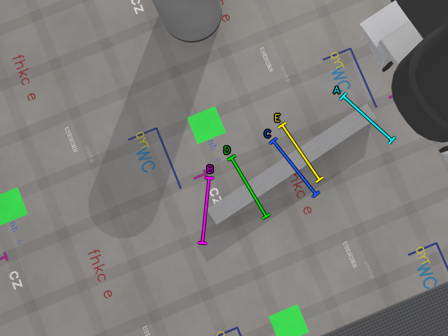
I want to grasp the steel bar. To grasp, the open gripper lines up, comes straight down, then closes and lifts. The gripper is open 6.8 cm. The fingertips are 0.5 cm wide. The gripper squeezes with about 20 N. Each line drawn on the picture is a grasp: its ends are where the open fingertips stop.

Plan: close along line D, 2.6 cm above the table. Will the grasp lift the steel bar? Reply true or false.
false
